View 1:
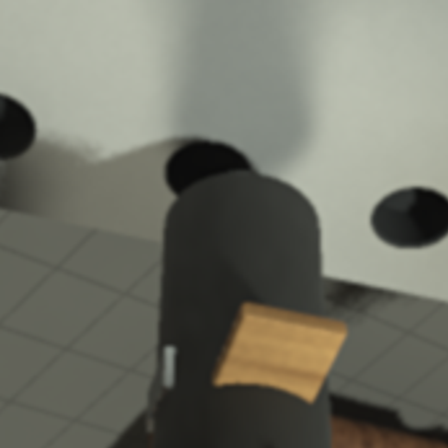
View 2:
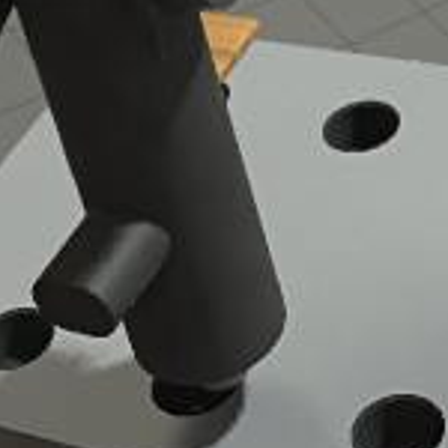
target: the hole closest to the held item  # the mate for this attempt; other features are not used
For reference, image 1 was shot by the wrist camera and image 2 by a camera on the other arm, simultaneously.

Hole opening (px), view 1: [208, 174]
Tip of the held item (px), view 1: [242, 192]
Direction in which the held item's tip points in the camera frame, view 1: [0.00, -0.68, 0.74]
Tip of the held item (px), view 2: [221, 367]
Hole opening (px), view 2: [194, 382]
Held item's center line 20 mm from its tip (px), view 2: [165, 190]
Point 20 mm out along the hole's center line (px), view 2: [138, 208]
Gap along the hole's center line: 2.1 mm
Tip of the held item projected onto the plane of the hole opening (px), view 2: [227, 384]
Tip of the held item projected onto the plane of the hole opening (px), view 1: [242, 177]

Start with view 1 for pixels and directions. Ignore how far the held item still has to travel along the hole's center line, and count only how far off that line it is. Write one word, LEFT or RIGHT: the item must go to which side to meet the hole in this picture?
LEFT

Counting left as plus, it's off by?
-3.1 mm

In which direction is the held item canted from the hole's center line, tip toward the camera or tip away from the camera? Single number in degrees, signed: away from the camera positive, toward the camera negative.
0
